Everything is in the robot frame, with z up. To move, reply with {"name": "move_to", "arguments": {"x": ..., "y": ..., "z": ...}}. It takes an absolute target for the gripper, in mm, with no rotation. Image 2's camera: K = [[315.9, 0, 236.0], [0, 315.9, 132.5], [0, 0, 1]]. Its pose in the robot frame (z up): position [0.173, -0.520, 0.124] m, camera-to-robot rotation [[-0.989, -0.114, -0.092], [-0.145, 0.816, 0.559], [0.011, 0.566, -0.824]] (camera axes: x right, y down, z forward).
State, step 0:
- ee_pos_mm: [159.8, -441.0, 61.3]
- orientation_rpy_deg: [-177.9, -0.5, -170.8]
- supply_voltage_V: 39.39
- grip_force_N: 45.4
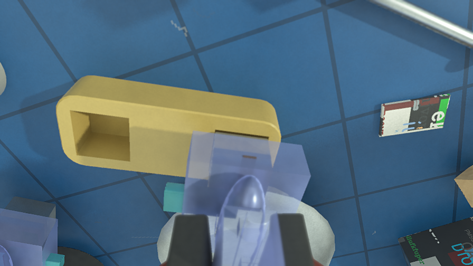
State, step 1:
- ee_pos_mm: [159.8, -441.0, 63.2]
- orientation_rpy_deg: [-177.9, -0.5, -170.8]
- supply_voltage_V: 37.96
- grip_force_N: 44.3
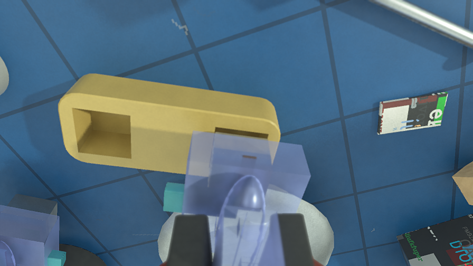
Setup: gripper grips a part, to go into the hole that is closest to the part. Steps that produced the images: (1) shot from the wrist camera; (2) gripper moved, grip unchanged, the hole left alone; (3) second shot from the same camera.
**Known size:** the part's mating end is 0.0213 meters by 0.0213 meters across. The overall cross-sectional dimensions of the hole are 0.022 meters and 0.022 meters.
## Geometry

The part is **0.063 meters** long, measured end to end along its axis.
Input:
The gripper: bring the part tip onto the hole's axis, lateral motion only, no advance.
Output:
{"name": "move_to", "arguments": {"x": 159.6, "y": -441.1, "z": 63.2}}
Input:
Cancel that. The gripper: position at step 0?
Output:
[159.8, -441.0, 61.3]
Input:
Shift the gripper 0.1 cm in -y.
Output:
{"name": "move_to", "arguments": {"x": 159.8, "y": -442.0, "z": 63.2}}
